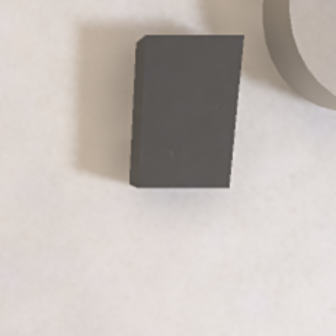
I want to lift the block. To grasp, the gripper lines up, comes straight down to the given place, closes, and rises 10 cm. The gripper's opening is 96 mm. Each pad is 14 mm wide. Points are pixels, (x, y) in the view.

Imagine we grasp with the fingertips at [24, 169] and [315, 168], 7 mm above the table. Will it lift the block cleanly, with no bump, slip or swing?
Yes.
